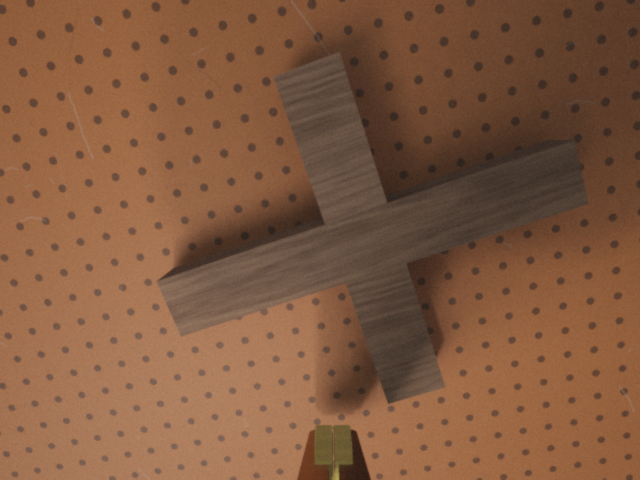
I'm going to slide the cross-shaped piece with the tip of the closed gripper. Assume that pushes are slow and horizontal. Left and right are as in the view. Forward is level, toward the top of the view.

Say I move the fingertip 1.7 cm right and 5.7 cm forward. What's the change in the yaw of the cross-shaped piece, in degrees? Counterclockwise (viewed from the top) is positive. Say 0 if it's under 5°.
21

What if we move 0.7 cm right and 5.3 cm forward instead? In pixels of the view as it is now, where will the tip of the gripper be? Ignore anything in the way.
(354, 292)

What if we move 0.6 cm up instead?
(333, 447)
